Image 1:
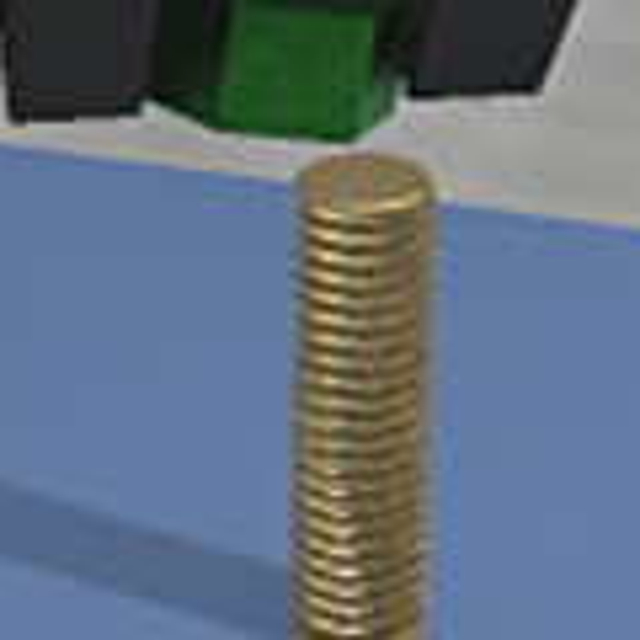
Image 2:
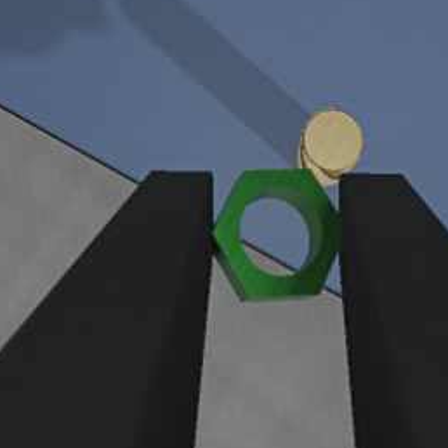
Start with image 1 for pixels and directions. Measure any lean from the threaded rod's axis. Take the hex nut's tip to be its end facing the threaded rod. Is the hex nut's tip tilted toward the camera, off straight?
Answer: Yes.
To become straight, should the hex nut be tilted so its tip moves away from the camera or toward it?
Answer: It should be tilted so its tip moves away from the camera.
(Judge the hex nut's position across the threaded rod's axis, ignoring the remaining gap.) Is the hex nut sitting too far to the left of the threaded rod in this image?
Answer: Yes
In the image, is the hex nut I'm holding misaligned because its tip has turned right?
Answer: No
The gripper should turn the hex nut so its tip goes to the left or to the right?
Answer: So the tip goes to the right.
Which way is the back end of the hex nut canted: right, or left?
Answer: It's canted right.
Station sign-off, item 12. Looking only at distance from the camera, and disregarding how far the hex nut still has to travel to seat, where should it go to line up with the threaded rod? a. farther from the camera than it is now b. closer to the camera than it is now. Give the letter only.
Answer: a
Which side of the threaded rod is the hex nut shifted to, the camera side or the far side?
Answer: The camera side, 13.0 mm.
